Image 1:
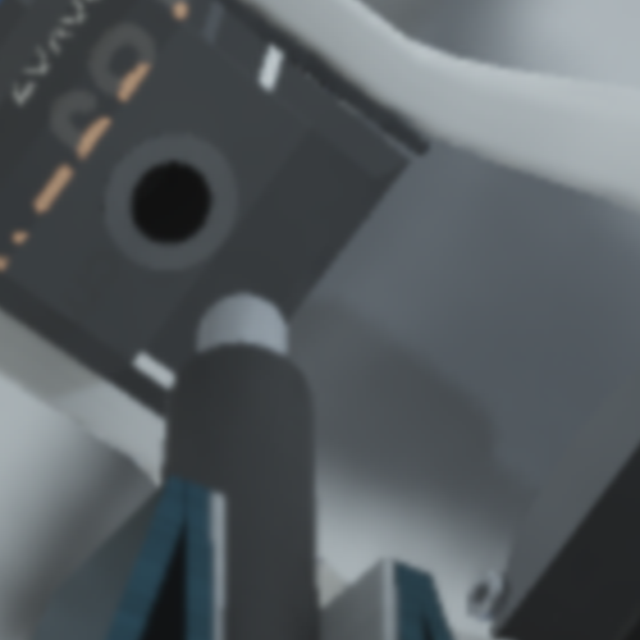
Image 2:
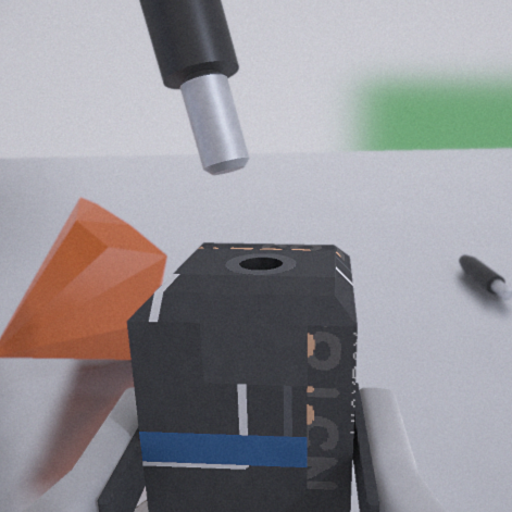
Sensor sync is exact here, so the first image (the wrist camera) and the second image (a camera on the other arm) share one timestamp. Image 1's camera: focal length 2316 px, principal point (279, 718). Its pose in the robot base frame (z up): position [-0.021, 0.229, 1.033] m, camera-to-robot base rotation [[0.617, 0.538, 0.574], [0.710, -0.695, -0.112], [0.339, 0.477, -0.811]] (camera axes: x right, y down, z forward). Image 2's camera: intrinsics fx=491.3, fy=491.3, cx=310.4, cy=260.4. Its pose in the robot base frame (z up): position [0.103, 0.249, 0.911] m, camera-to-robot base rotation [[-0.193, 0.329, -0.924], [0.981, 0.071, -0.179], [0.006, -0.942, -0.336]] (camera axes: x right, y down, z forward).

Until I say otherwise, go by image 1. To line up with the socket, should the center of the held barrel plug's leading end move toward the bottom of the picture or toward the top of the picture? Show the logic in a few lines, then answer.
Tip at (243, 330), socket at (171, 203)
Gap along the axis ≈ 12.5 mm
Pushed straight in, it lands at (188, 271)
Its miss has a component of 69.7 px toward the bottom of the picture
Scale that way ≈ 14.52 px/mm
Offset = 69.7 / 14.52 = 4.8 mm
So: Up
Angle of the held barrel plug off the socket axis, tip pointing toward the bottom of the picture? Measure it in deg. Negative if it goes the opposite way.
-6
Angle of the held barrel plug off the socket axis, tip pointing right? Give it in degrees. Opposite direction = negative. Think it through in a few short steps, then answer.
Tip at (243, 330)
30 mm back along its center line: (235, 573)
If it were straight, that would be at (411, 512)
The difference has a component of 167.4 px left
At about 18.17 px/mm, that's 167.4 / 18.17 = 9.2 mm
Its rear end leans asin(9.2 / 30) = 18° that way, so its tip points right
So: 18
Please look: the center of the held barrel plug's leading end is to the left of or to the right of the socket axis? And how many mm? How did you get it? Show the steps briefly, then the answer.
Tip at (243, 330), socket at (171, 203)
Gap along the axis ≈ 12.5 mm
Pushed straight in, it lands at (188, 271)
Its miss has a component of 16.2 px right
Scale that way ≈ 14.39 px/mm
Offset = 16.2 / 14.39 = 1.1 mm
So: Right, 1.1 mm
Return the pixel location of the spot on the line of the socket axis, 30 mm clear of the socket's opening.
(315, 350)
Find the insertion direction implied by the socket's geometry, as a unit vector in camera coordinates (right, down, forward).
[-0.31, -0.46, 0.83]
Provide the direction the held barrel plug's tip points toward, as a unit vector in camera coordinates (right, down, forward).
[0.00, -0.57, 0.82]
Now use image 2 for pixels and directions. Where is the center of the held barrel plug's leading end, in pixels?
(228, 170)
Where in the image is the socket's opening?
(261, 263)
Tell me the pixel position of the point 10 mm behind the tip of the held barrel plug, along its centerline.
(204, 84)
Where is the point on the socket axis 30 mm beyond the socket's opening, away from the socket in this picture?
(254, 10)
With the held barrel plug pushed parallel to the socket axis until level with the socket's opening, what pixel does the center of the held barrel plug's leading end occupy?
(232, 273)
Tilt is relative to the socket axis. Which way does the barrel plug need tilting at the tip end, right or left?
Left
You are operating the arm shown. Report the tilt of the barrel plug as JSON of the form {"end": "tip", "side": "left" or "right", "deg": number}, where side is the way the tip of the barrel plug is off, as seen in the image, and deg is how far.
{"end": "tip", "side": "right", "deg": 14}
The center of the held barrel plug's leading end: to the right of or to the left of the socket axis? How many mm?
Left, 3.6 mm
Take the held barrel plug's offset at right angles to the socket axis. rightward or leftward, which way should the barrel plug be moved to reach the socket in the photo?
rightward
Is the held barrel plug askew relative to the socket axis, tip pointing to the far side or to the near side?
Near side
